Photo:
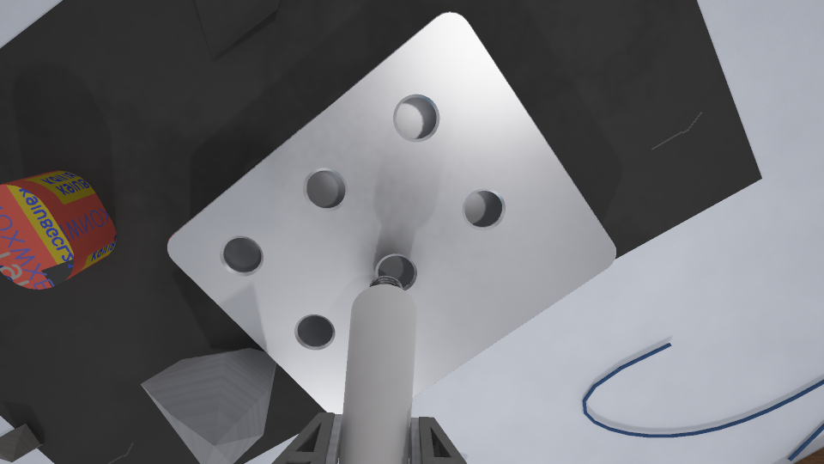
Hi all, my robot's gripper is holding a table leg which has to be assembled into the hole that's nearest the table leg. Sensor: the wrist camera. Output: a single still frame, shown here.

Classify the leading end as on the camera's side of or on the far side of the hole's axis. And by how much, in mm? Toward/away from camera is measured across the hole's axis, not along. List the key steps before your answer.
Leading end at (386, 290), hole at (396, 273)
Gap along the axis ≈ 5.9 mm
Pushed straight in, it lands at (386, 285)
Its miss has a component of 11.9 px away from the camera
Scale that way ≈ 2.0 px/mm
Offset = 11.9 / 2.0 = 6.0 mm
Final answer: Far side, 6.0 mm
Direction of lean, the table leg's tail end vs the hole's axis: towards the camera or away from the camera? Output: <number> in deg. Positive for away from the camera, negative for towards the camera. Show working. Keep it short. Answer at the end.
Leading end at (386, 290)
50 mm back along its center line: (381, 354)
If it were straight, that would be at (382, 350)
The difference has a component of 3.4 px away from the camera
At about 2.49 px/mm, that's 3.4 / 2.49 = 1.4 mm
Its tail end leans asin(1.4 / 50) = 2° that way, so its leading end points towards the camera
Final answer: 2
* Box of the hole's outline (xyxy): [377, 256, 414, 290]
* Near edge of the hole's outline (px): (396, 256)
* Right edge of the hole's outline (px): (414, 274)
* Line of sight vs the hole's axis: 23°
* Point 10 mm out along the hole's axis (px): (396, 282)
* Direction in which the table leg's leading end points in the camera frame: [-0.03, -0.34, 0.94]
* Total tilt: 2°
